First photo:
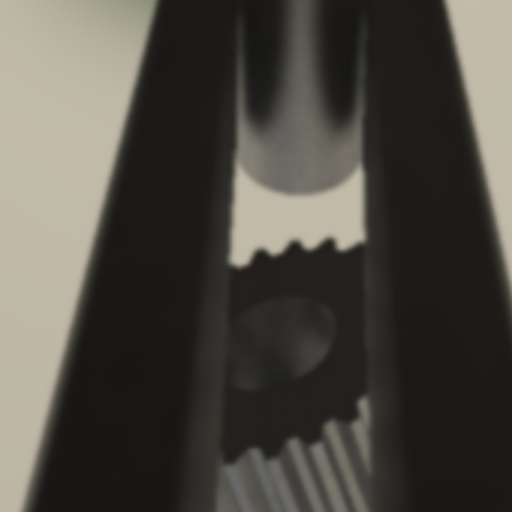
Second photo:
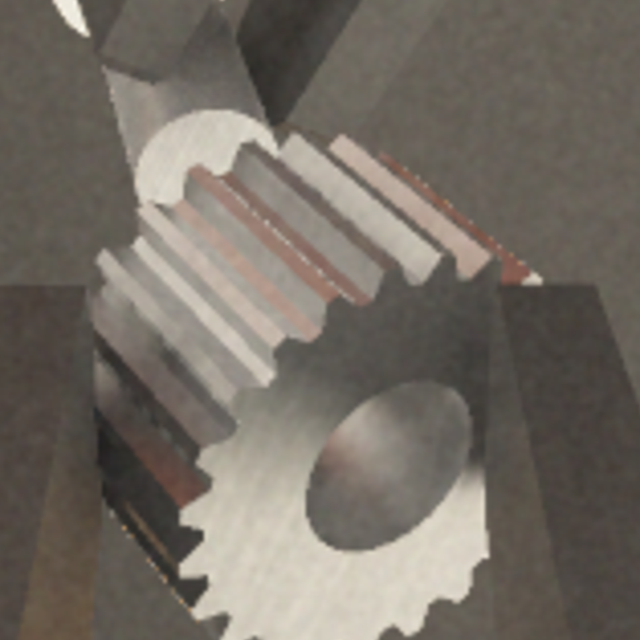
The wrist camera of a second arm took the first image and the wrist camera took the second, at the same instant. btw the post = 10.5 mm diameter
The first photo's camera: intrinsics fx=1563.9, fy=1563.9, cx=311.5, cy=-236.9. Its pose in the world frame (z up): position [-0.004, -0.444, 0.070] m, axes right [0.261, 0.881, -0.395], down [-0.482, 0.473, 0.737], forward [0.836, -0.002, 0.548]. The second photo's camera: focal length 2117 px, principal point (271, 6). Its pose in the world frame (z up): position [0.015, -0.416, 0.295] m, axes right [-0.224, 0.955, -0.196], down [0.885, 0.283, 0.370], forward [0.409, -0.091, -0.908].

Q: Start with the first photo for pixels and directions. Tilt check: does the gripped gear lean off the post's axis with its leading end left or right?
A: left

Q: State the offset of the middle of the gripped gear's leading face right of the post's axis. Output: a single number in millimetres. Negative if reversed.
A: -1.9

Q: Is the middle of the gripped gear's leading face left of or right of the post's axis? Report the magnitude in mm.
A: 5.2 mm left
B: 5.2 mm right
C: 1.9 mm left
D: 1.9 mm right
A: C

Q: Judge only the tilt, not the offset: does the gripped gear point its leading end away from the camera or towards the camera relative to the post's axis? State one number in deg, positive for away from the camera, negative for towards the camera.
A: +9.6

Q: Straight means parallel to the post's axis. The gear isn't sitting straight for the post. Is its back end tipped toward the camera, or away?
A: Toward

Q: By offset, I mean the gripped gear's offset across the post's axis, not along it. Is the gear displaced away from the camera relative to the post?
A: No

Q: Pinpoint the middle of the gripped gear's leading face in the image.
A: (274, 341)

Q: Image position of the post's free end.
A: (299, 148)

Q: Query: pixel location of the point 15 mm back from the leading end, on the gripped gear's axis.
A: (322, 468)

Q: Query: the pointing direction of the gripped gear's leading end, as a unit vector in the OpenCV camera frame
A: [-0.28, -0.90, -0.34]

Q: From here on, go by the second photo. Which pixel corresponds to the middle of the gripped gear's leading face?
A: (252, 328)

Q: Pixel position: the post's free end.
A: (209, 173)

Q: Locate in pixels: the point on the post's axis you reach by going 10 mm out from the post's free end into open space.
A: (234, 251)

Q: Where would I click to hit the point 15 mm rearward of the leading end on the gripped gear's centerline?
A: (388, 465)

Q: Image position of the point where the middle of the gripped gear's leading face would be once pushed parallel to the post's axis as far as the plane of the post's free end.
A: (194, 149)

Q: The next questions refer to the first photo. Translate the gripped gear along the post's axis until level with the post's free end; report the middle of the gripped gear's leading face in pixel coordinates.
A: (275, 160)
